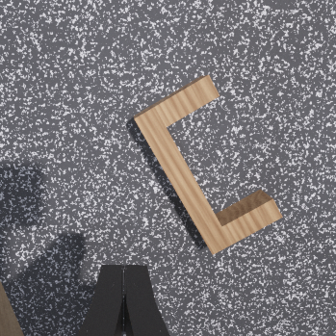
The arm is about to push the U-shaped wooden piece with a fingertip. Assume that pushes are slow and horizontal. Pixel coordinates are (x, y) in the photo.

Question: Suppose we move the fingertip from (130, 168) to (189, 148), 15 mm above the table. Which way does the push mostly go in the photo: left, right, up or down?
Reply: right

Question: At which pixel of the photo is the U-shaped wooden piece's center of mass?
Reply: (196, 171)

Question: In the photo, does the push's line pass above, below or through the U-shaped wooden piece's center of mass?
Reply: Above it

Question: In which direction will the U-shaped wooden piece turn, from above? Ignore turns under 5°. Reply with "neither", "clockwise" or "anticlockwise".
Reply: clockwise
